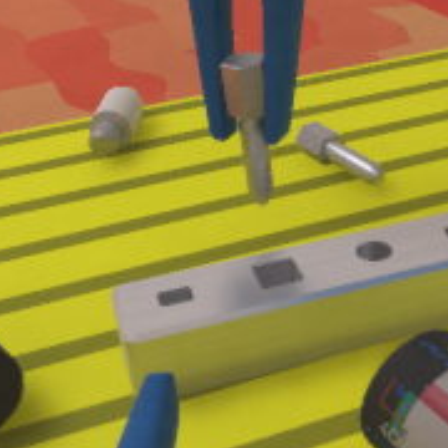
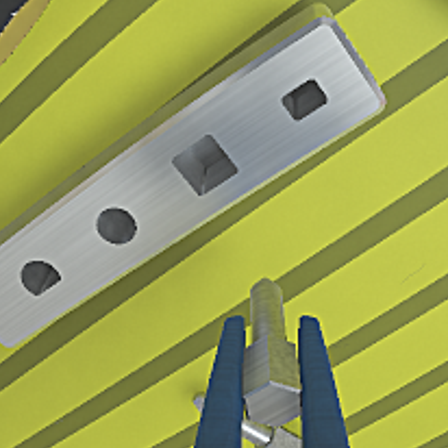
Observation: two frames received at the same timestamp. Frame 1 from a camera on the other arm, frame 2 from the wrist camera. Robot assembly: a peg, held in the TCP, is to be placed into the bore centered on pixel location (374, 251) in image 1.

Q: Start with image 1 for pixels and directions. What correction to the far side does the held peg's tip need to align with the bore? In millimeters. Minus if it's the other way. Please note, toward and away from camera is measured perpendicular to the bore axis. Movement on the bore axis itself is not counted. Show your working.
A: Image 1: leading end at (262, 202), bore at (374, 251)
Image 2: leading end at (265, 283), bore at (116, 226)
Let g be the gap along the axis, d the offset away from image 1's camera, and s the offset to the right in image 1
s ≈ -31.5 mm
In image 1 it looks 14.9 mm out along the axis: 0.85 g + 0.53 d + 0.04 s = 14.9
In image 2 it looks 39.9 mm across the axis (right is positive): 0.7 d - 0.72 s = 39.9
Solving: g = 3.7 mm, d = 24.6 mm
Answer: -24.6

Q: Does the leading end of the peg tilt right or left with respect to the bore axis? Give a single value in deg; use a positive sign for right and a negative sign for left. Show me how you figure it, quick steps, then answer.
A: Leading end at (262, 202)
30 mm back along its center line: (250, 109)
If it were straight, that would be at (255, 110)
The difference has a component of 4.8 px left
At about 3.54 px/mm, that's 4.8 / 3.54 = 1.4 mm
Its back end leans asin(1.4 / 30) = 3° that way, so its leading end points right
Answer: 3
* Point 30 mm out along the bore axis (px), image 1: (373, 154)
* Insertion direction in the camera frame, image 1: [0.03, 0.84, 0.54]
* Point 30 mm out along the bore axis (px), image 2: (88, 293)
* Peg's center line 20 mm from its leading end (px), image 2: (268, 331)
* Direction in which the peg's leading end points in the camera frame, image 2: [-0.05, -0.48, 0.87]
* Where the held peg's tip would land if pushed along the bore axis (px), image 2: (265, 276)
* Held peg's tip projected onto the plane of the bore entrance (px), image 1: (263, 212)

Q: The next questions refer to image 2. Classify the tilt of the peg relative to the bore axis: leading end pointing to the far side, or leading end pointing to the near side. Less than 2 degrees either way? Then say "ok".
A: ok
